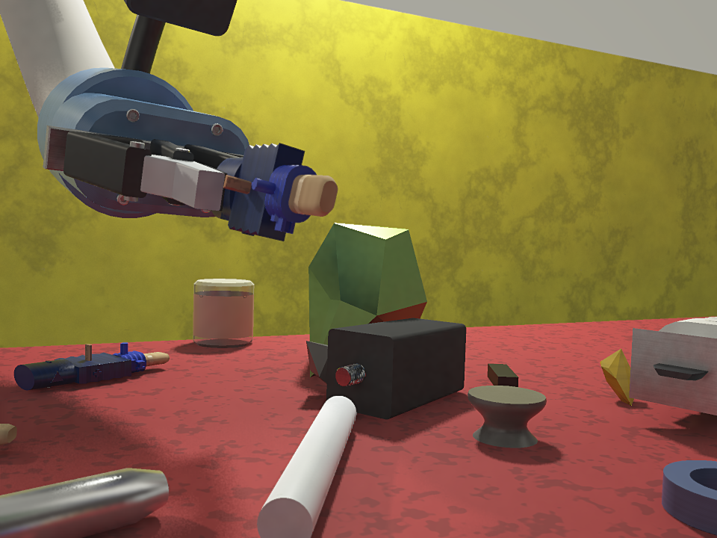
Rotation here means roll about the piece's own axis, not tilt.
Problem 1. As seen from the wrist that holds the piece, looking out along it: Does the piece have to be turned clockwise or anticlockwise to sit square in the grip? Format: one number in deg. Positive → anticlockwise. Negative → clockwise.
-8
